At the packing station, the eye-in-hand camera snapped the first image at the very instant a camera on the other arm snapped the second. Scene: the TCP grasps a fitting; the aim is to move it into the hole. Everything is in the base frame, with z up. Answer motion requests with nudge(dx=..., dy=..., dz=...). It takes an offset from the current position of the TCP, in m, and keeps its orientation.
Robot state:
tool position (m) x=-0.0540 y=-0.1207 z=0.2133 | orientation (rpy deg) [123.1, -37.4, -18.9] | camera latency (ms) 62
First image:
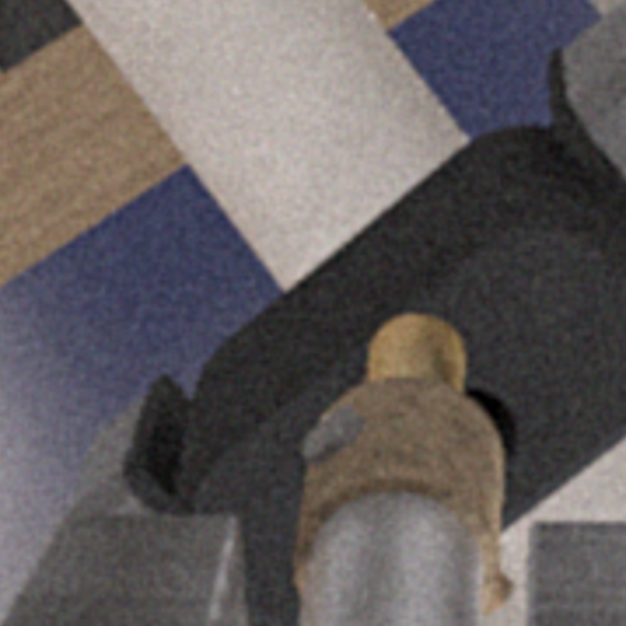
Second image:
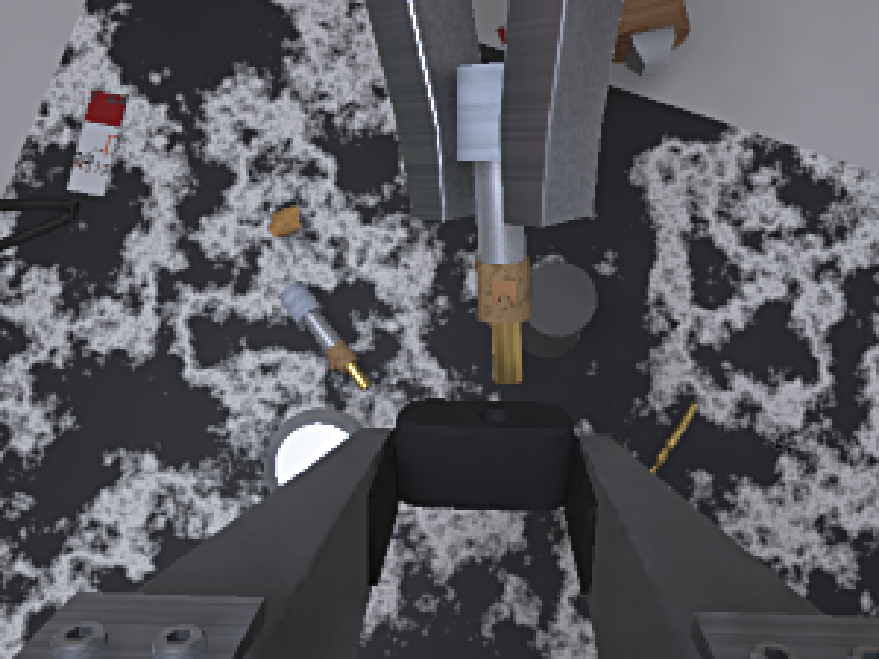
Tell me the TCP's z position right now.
0.2133
